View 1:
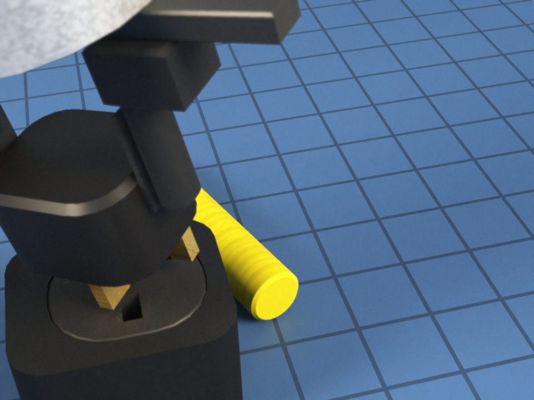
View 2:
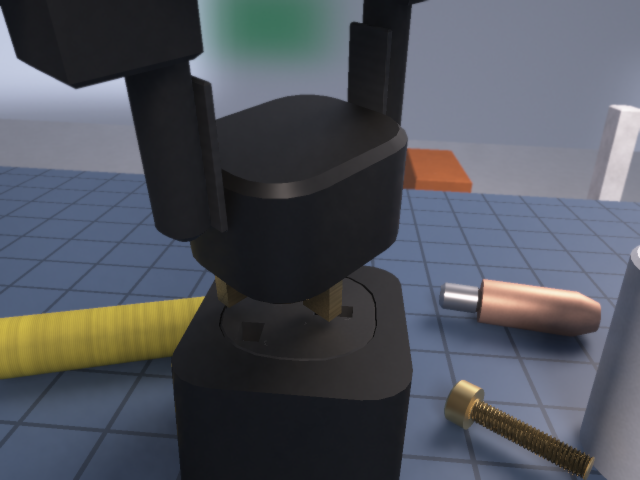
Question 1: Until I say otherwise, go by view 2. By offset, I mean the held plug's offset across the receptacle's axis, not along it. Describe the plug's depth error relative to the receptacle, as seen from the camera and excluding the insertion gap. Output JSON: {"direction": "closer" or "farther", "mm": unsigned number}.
{"direction": "farther", "mm": 2}
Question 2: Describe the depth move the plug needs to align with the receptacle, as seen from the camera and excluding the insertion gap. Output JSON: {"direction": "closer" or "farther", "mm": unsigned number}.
{"direction": "closer", "mm": 2}
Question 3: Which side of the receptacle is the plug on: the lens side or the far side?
the far side
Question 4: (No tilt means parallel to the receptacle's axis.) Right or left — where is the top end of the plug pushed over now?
It is pushed over to the left.
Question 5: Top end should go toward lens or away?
away
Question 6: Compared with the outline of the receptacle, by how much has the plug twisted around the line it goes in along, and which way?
Clockwise, 39°.
